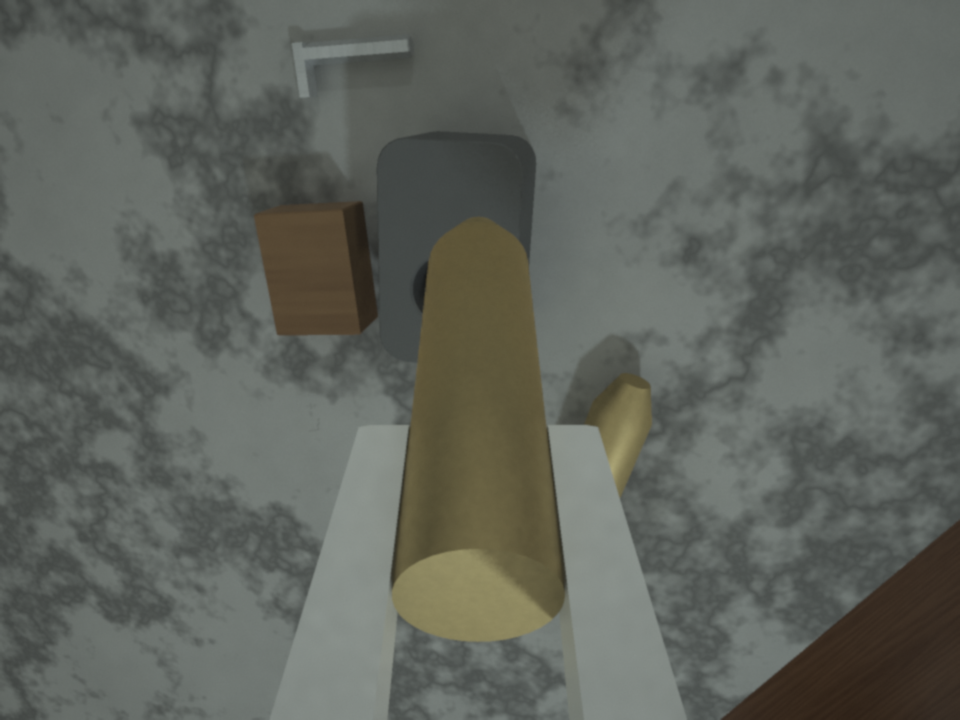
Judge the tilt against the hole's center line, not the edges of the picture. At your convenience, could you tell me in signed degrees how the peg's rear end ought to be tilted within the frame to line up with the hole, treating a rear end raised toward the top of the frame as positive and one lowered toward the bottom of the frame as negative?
+18°

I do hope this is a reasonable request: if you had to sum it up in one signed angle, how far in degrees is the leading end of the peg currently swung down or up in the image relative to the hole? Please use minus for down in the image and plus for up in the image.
+18°

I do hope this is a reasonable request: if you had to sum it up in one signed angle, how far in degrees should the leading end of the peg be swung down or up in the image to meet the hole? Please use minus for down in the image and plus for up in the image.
-18°

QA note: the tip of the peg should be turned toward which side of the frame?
Right

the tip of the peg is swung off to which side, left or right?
left

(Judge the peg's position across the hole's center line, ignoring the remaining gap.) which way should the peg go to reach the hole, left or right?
left

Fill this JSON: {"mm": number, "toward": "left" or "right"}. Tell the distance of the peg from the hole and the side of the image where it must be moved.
{"mm": 13.7, "toward": "left"}

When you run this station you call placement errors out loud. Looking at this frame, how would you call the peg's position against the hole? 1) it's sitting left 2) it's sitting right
2

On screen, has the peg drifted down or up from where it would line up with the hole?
Up

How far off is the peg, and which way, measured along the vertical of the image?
20.8 mm toward the top
